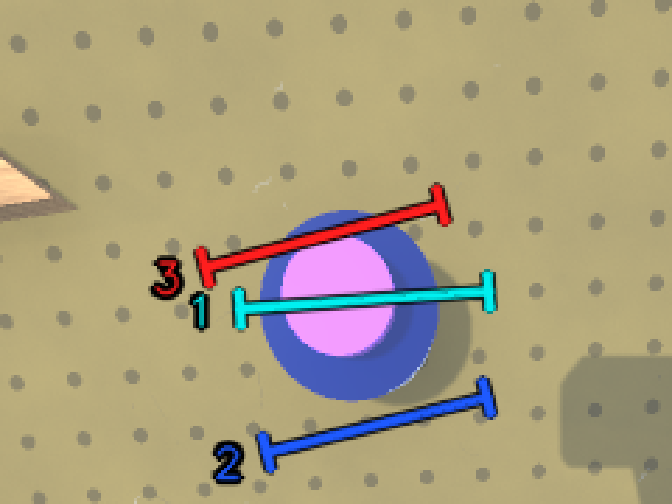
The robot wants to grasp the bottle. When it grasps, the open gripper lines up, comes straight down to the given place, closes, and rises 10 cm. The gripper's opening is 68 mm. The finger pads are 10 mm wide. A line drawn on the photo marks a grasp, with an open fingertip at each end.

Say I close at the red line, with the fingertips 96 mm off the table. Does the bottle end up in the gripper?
No
